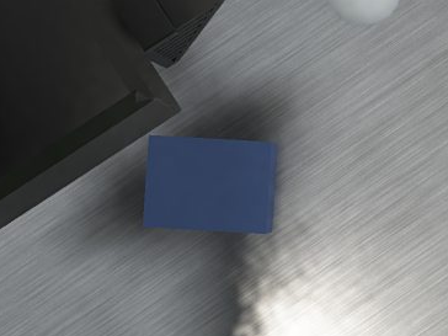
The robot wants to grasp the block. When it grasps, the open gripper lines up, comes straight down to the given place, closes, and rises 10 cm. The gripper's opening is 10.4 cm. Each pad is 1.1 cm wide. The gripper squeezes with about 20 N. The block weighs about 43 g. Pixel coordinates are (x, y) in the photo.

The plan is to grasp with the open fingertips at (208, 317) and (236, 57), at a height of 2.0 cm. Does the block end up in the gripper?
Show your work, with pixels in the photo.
Way in: clear.
The fingers overlap it by 0.8 cm from their tips.
Width at the pads: 3.6 cm
Once gripped, the pads press on it head-on.
Weight: about 43 g
Center of mass: (212, 184), 0.5 cm horizontally from the middle of where it's gripped
The pads can hold that.
Answer: Yes
